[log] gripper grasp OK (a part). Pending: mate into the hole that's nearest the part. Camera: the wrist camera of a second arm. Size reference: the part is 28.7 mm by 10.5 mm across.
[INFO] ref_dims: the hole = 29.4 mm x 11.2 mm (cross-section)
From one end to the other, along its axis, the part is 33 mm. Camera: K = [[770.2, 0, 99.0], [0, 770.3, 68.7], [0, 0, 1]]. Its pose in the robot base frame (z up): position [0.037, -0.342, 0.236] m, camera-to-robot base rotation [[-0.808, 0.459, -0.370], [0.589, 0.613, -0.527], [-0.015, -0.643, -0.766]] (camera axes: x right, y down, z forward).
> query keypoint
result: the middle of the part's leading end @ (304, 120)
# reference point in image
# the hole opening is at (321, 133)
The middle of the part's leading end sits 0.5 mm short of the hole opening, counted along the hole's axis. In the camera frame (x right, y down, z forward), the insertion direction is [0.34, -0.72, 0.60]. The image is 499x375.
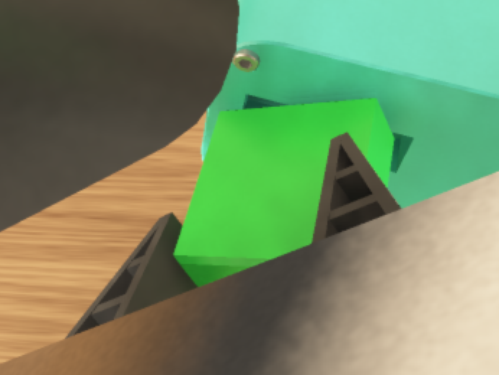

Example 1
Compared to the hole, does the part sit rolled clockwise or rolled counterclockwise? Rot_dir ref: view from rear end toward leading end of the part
counterclockwise
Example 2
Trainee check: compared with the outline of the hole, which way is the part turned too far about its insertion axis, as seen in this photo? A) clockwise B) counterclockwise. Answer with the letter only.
B
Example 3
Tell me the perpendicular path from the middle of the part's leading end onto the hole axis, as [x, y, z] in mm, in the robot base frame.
[-2.0, 3.0, -3.1]
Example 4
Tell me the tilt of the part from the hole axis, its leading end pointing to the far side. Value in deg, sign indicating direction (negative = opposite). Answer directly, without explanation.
0
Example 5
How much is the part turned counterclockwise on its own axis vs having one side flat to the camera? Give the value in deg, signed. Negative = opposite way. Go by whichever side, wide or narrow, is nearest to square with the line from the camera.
28
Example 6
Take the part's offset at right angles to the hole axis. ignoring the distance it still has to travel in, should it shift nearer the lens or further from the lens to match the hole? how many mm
further from the lens, 3.4 mm
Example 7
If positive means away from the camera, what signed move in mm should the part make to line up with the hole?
+3.4 mm
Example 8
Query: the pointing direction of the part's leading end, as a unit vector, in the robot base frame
[-0.83, -0.56, 0.00]
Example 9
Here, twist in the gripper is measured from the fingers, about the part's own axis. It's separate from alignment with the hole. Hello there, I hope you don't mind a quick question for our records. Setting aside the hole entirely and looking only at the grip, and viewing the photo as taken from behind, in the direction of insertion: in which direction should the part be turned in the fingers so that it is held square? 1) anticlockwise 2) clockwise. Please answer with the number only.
1
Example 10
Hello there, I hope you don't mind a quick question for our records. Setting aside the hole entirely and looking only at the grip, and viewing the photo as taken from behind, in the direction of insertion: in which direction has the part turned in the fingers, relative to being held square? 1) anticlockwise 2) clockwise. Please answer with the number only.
2
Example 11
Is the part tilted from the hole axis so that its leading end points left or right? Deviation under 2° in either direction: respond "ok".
ok
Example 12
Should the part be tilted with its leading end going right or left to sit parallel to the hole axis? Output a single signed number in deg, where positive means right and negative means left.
0
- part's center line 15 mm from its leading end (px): (288, 188)
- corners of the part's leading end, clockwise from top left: (227, 110), (373, 98), (387, 131), (245, 139)
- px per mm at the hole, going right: 5.7
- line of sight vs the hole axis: 52°
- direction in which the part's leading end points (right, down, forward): [0.34, -0.72, 0.60]
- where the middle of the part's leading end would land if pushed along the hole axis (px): (304, 118)
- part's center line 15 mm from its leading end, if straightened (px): (288, 188)
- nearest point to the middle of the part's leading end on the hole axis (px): (320, 135)
